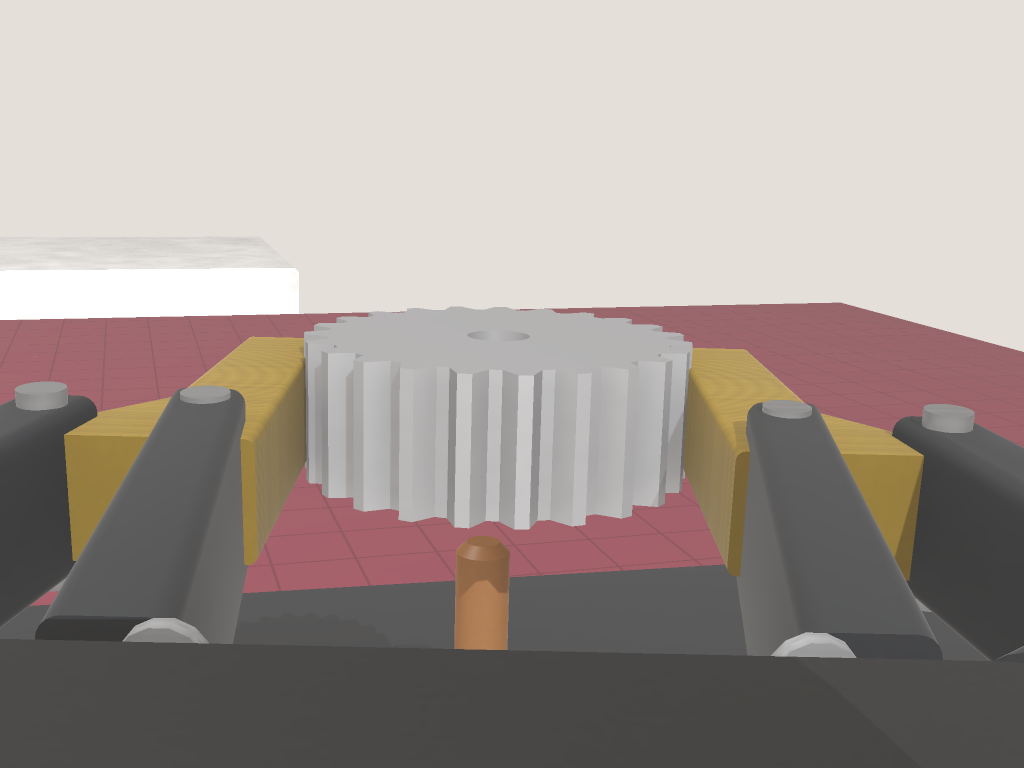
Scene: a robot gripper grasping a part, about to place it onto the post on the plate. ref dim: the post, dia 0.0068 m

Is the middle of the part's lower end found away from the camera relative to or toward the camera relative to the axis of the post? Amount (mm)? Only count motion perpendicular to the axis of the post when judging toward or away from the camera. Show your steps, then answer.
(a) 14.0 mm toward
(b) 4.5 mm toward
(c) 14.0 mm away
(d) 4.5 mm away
Bottom at (495, 467), post at (483, 541)
Gap along the axis ≈ 10.8 mm
Pushed straight on, it lands at (493, 553)
Its miss has a component of 12.5 px toward the camera
Scale that way ≈ 2.78 px/mm
Offset = 12.5 / 2.78 = 4.5 mm
Answer: b
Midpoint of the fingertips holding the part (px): (497, 391)
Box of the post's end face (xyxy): [466, 535, 499, 546]
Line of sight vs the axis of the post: 70 degrees
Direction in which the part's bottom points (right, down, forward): [-0.03, 0.98, 0.21]
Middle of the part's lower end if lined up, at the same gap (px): (485, 457)
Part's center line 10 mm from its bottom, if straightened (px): (497, 385)
